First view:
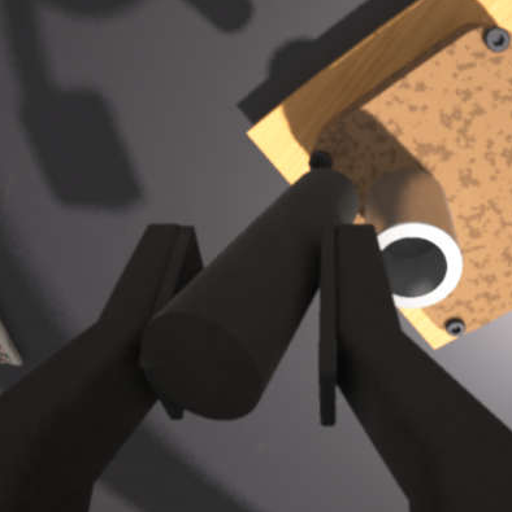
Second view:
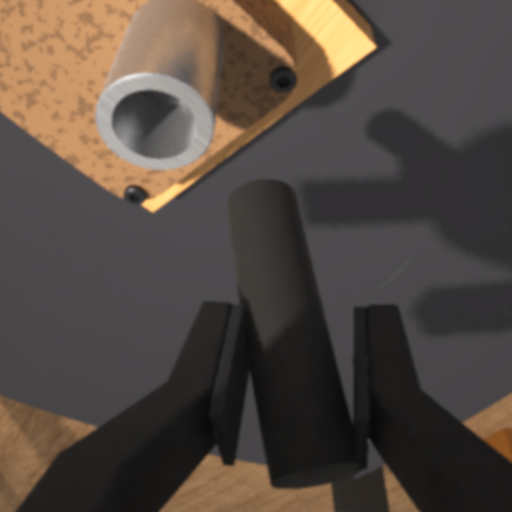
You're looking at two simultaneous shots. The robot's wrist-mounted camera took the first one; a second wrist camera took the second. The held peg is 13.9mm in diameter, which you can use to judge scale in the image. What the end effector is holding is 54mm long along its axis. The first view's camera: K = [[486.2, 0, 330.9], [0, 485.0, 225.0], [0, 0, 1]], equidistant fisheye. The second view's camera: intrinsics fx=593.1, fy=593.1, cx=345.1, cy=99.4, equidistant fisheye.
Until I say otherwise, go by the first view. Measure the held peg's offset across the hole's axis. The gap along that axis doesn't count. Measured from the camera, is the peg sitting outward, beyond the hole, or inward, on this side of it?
Inward
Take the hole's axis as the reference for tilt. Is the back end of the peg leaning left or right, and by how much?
Left, 7°
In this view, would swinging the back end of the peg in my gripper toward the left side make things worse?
Yes
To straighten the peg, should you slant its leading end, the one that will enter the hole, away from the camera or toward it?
toward
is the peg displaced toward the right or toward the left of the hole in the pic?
toward the left
